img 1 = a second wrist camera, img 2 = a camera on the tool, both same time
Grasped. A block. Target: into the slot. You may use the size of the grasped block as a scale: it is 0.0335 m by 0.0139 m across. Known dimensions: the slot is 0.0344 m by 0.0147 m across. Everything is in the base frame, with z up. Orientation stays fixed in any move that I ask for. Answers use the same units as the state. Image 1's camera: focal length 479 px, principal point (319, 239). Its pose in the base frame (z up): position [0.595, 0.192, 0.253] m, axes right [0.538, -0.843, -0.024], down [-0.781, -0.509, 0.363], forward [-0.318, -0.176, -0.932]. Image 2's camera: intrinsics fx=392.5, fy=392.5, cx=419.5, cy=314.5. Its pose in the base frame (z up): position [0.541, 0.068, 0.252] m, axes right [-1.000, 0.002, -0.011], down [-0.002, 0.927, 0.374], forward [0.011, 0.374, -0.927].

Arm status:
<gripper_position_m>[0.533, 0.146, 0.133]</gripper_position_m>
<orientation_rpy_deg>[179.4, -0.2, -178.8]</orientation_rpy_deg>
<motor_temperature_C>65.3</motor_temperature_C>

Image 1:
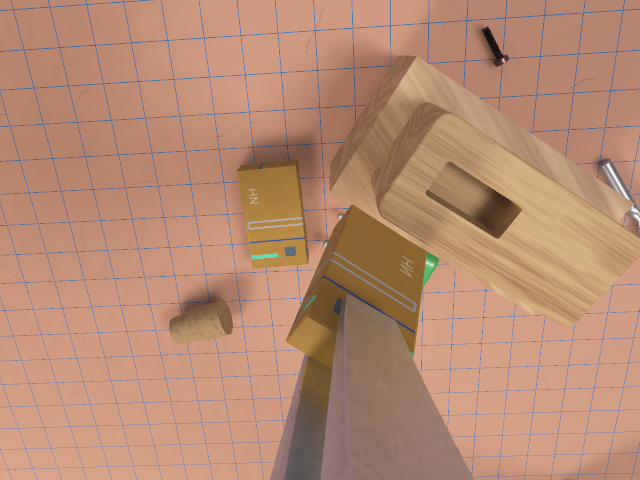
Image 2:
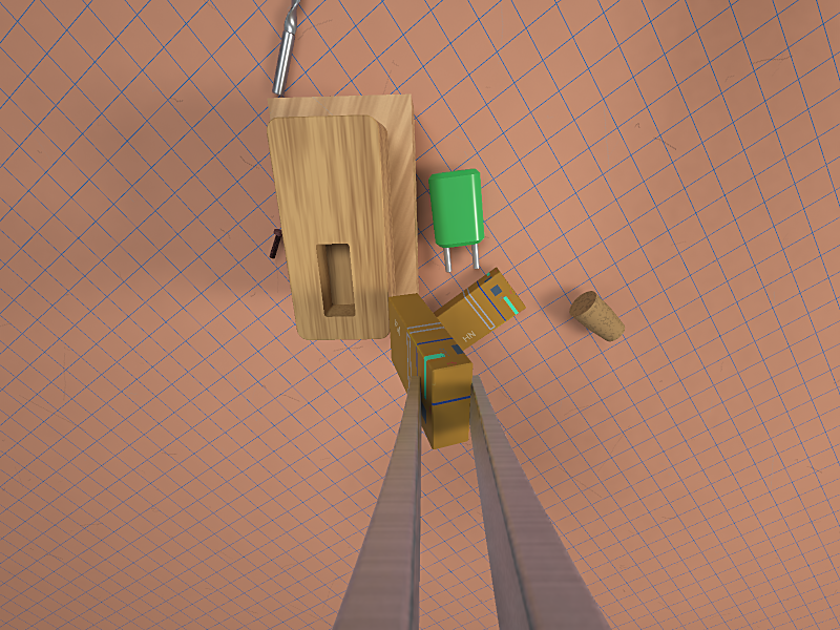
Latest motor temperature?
65.3 C

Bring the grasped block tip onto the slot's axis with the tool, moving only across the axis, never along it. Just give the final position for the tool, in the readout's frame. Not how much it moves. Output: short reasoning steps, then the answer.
Now at [0.533, 0.146, 0.133]
Move by [0.031, -0.021, 0.000]
x: 0.533 + 0.031 = 0.564
y: 0.146 - 0.021 = 0.125
z: 0.133 + 0.000 = 0.133
=> [0.564, 0.125, 0.133]
